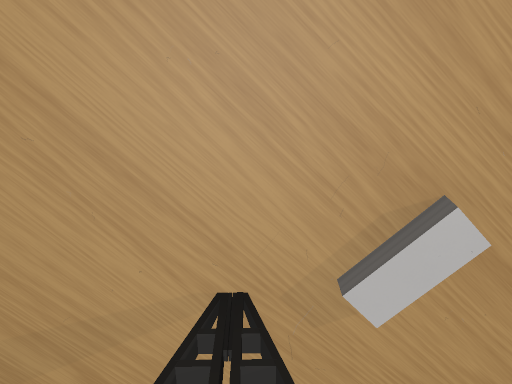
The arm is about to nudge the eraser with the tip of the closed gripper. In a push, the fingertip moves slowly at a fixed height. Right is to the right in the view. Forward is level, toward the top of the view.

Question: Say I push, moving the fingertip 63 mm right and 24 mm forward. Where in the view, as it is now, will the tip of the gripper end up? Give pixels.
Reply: [388, 246]

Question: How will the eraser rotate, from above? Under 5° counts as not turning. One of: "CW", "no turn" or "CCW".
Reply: no turn

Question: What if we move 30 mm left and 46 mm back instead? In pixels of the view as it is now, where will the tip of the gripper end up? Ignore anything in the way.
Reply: [168, 380]

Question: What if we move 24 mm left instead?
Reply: [174, 297]
